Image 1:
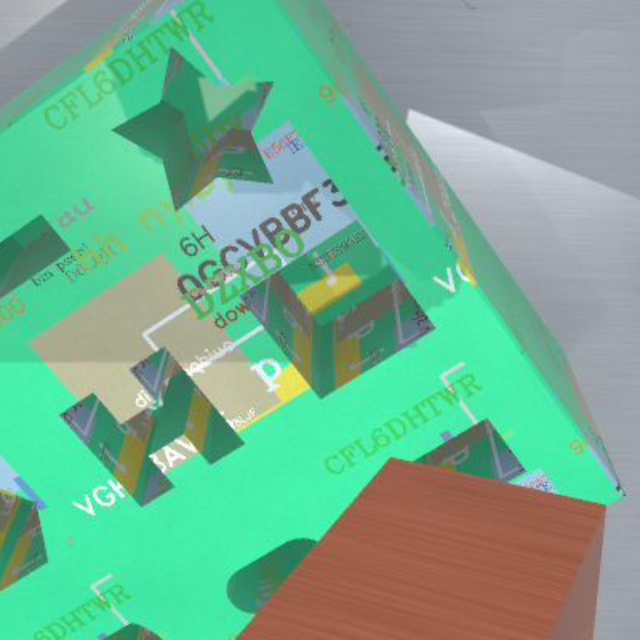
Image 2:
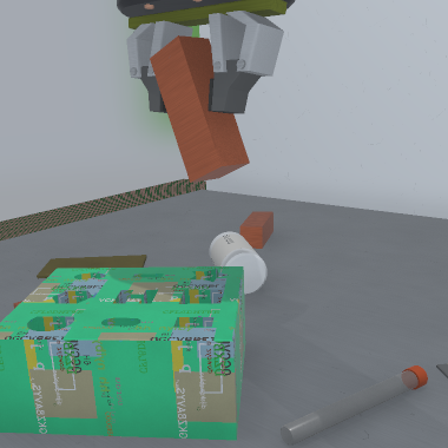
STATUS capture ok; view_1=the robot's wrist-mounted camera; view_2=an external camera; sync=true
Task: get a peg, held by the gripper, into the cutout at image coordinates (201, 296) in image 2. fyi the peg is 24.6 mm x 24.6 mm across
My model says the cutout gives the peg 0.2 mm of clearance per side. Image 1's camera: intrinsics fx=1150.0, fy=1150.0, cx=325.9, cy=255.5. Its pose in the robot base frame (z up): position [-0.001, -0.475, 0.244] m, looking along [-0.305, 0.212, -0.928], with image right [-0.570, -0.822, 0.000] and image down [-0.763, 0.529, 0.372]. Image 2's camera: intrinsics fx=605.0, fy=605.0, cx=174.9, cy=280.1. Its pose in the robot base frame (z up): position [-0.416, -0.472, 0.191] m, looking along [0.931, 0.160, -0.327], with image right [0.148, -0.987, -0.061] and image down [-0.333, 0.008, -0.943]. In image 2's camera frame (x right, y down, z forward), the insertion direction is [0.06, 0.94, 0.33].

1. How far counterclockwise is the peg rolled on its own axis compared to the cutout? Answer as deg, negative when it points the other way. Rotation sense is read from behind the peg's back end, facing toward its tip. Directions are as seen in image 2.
-35

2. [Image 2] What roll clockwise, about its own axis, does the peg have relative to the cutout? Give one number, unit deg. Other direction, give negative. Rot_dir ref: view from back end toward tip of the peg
35

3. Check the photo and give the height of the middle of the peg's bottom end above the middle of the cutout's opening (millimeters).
76.2 mm

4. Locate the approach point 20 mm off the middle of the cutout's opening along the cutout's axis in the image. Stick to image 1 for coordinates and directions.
(339,364)

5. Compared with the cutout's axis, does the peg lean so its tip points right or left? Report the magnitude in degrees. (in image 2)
Right, 16 degrees

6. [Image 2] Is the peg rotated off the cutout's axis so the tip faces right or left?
Right

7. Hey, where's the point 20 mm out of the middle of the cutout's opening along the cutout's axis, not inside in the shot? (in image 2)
(200,265)

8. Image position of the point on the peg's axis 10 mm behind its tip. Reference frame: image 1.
(460,625)

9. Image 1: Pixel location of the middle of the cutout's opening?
(338,312)

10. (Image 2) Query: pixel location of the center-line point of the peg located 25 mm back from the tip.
(205,130)

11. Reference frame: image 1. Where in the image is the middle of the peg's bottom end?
(488,576)

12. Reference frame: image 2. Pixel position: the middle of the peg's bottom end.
(219,172)

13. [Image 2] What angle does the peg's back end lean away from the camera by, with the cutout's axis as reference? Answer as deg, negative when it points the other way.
19

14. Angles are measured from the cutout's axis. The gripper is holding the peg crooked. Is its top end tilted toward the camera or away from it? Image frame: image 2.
away

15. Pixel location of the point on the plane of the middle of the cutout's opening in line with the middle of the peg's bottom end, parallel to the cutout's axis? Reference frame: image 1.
(431,302)

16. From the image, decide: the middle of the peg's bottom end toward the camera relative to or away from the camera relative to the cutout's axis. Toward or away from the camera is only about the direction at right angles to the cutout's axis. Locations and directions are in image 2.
Toward

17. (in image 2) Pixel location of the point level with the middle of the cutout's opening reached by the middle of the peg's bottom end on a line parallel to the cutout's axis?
(224,300)

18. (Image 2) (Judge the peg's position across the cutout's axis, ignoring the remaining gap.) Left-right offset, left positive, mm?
-13.6 mm

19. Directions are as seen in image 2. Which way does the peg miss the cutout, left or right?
right
